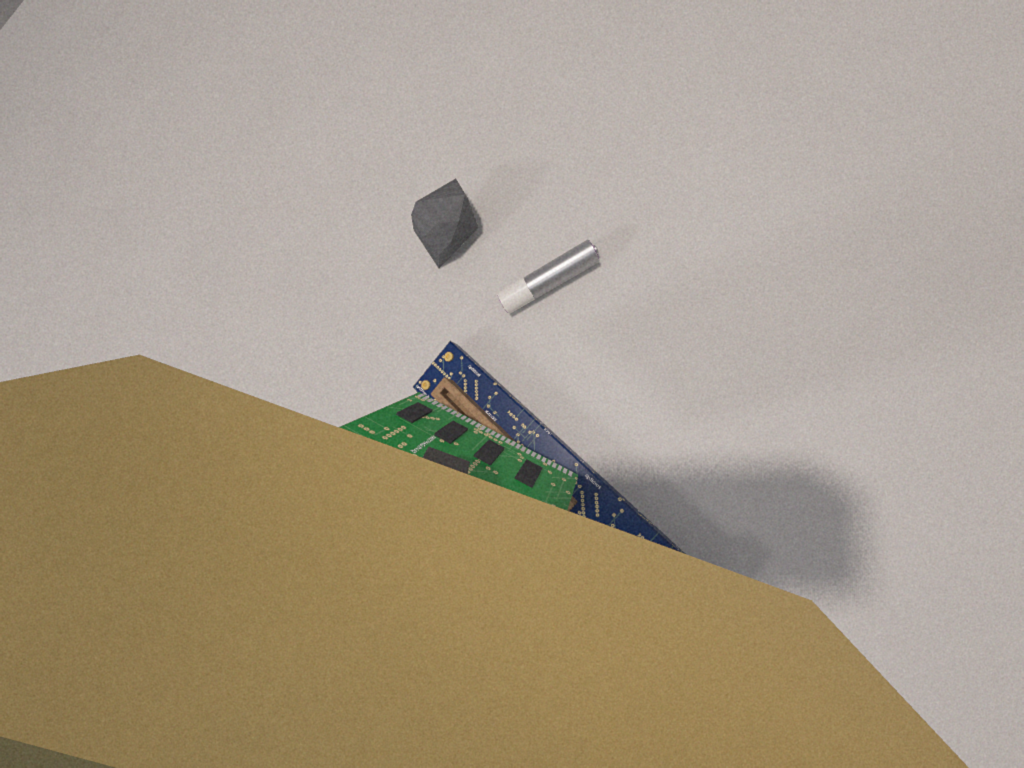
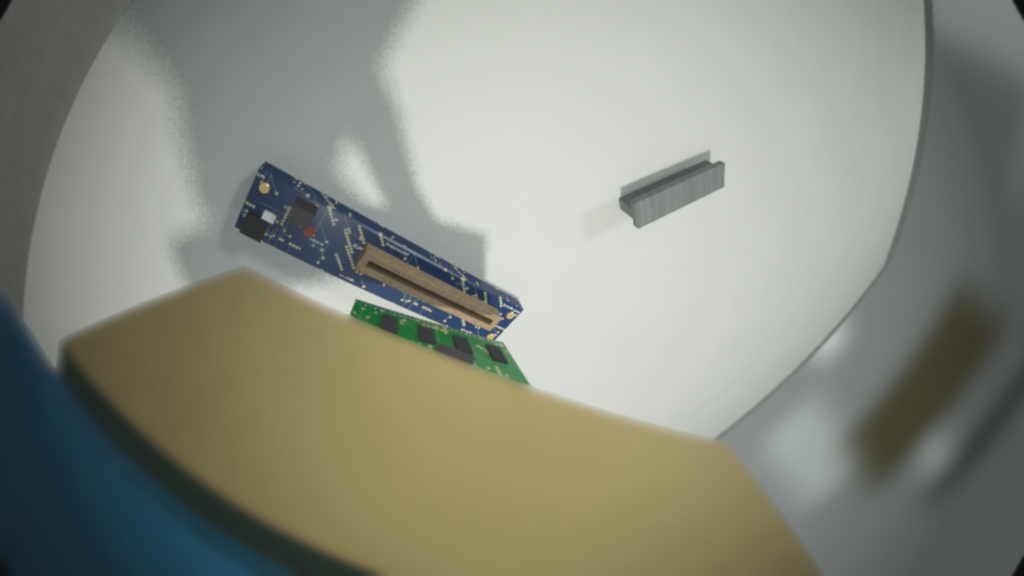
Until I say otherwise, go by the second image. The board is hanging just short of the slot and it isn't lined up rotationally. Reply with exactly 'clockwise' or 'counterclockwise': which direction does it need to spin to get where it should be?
clockwise
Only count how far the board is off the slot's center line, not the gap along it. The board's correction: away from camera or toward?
Toward the camera.
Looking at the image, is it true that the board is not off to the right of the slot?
Yes
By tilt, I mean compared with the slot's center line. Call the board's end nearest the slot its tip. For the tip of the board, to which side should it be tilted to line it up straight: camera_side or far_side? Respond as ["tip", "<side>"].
["tip", "camera_side"]
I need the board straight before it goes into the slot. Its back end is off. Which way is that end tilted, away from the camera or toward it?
Toward the camera.
